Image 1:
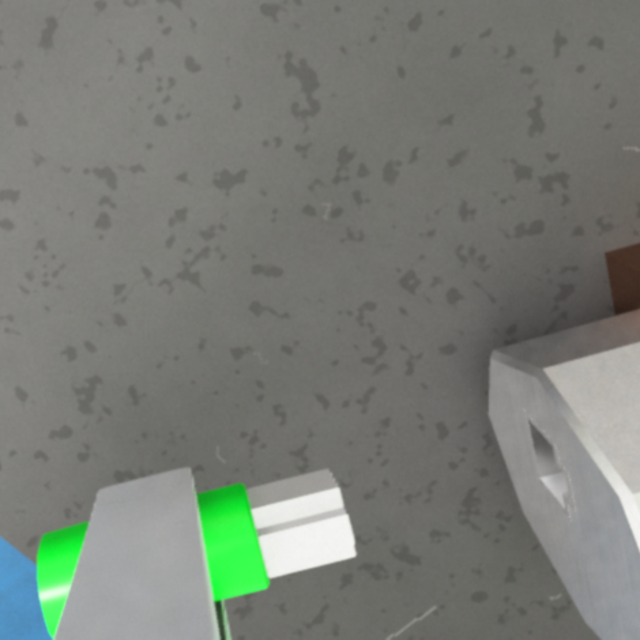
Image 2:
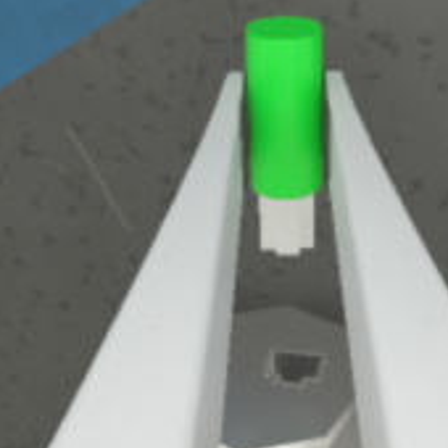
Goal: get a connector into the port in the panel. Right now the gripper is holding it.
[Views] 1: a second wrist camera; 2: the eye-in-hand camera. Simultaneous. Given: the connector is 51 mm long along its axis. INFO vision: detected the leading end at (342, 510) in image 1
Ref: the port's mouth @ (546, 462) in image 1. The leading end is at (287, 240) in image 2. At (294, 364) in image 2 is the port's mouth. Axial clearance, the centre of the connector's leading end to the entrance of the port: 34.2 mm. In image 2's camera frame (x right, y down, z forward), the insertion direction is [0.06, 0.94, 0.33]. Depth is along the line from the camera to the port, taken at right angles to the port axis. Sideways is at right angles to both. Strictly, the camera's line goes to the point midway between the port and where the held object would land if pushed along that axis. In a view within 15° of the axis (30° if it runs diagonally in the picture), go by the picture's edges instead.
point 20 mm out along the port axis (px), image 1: (427, 494)
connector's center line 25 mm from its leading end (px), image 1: (199, 546)
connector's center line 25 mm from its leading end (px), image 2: (285, 142)
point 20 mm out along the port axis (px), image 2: (289, 295)
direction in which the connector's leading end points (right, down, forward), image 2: [0.01, 0.92, 0.38]
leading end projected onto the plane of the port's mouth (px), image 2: (295, 360)
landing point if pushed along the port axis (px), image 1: (541, 457)
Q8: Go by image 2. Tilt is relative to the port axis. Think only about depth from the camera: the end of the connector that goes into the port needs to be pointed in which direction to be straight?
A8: Toward the camera
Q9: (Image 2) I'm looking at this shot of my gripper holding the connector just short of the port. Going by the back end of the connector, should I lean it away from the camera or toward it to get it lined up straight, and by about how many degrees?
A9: Away from the camera, 3.0°
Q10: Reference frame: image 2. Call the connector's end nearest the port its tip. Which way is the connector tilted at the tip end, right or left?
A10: Left
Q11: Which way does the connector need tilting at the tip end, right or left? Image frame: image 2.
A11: Right
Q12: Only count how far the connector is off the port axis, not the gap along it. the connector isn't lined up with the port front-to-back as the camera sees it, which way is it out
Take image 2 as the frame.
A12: back, away from the camera
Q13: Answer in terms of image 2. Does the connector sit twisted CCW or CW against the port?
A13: It sits twisted 12.6° CCW.
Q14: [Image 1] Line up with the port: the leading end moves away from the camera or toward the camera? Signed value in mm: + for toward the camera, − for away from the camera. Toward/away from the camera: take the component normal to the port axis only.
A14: 1
